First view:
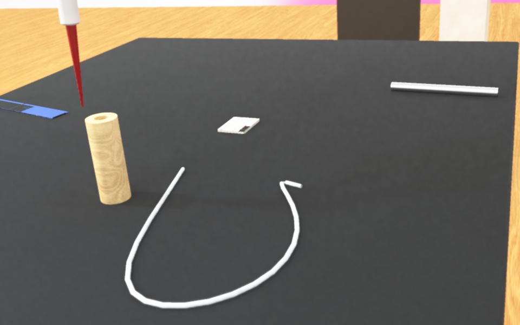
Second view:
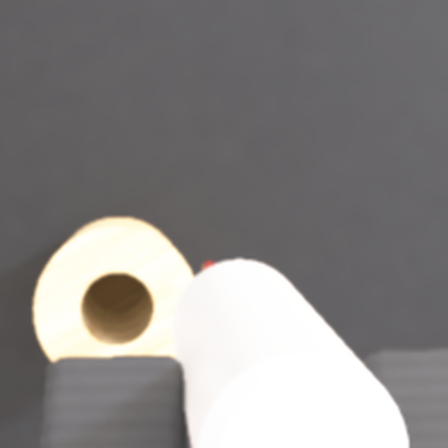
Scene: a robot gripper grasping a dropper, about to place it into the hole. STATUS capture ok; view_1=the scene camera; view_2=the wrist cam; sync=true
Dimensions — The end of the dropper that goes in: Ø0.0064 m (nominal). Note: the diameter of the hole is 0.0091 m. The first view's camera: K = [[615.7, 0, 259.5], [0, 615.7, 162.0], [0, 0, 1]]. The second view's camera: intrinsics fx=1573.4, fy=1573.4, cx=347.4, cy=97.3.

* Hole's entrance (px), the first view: (101, 117)
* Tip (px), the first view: (82, 106)
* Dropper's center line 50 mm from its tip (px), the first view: (71, 26)
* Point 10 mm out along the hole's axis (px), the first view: (98, 102)
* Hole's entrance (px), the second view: (117, 308)
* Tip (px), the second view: (209, 266)
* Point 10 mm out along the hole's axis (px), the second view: (117, 315)
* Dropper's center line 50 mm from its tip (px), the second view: (236, 322)
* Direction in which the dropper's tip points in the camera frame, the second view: [-0.14, 0.01, 0.99]
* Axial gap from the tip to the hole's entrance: 6.8 mm
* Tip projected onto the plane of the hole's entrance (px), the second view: (206, 264)
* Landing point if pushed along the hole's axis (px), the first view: (84, 116)
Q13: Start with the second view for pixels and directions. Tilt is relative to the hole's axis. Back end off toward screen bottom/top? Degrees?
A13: Toward screen bottom, 3°
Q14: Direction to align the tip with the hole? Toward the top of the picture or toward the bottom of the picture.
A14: Down
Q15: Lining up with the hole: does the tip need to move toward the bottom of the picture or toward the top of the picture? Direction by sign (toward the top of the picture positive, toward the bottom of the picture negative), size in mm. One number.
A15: -5.4
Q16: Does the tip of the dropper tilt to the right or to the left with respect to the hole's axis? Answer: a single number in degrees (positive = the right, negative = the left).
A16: 0
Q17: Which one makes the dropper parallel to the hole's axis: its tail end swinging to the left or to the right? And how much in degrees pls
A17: 0 degrees
